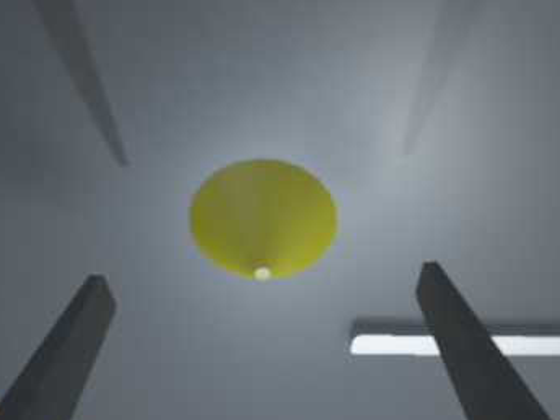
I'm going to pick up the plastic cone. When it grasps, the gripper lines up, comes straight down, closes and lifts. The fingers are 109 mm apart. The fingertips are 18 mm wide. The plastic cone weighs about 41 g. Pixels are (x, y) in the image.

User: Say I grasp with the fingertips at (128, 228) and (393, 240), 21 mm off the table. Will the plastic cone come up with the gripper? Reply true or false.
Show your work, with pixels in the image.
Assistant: Way in: clear.
The fingers overlap it by 12 mm from their tips.
They meet a corner or a slope.
That's too steep for friction to hold.
Answer: false
